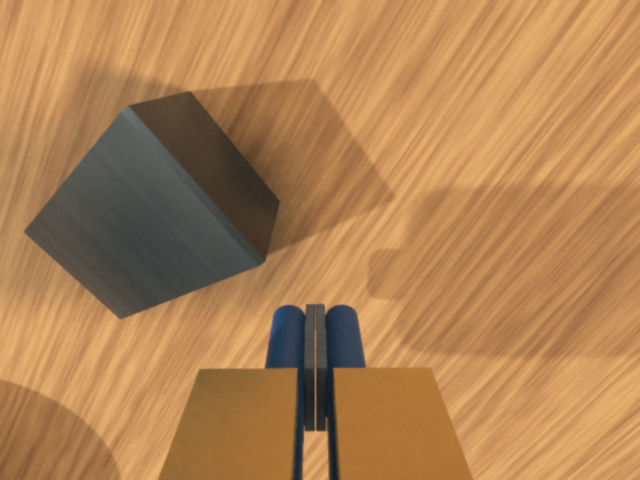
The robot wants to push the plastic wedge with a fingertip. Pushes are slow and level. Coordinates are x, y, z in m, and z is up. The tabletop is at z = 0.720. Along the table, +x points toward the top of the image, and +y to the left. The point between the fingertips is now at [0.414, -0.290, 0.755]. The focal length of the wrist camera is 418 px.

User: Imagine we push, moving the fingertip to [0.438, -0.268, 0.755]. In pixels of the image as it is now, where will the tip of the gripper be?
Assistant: [230, 255]

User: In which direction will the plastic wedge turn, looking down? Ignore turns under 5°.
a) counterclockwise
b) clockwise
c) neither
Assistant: a
